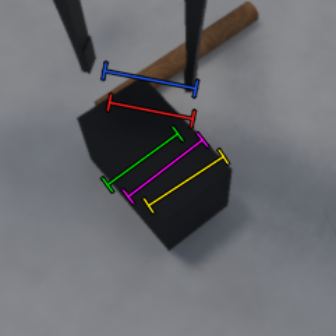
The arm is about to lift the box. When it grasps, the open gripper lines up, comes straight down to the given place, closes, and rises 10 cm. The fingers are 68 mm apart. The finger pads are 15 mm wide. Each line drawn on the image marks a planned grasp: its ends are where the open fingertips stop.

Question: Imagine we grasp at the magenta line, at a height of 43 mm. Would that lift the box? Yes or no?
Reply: Yes
